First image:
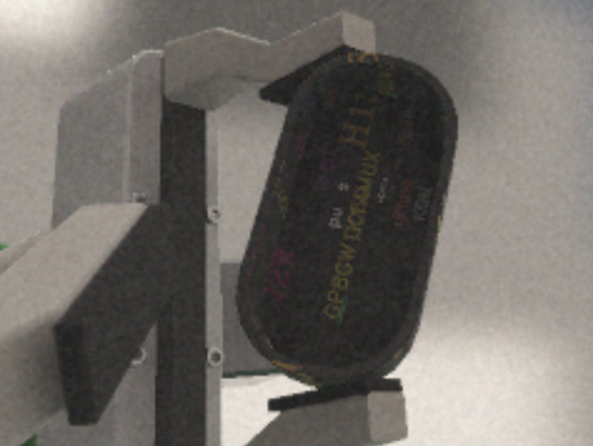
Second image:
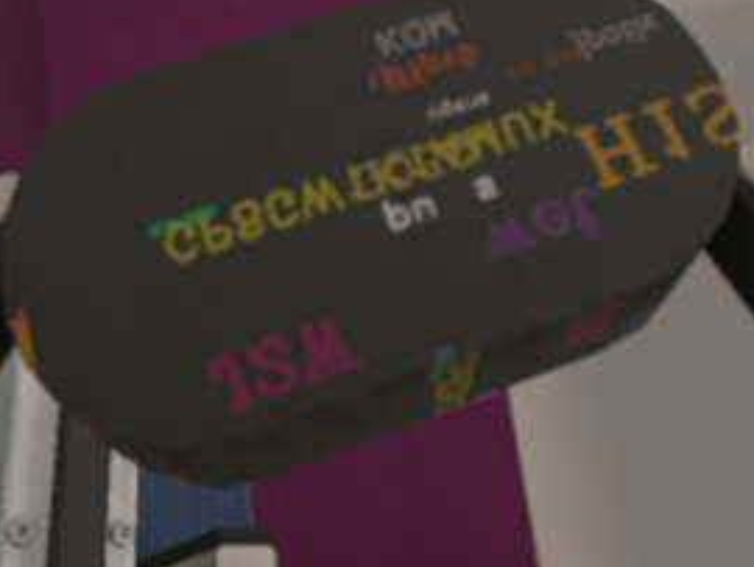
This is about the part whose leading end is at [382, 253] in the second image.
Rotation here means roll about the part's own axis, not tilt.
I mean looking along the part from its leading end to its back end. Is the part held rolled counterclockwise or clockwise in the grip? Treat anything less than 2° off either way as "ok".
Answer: Clockwise
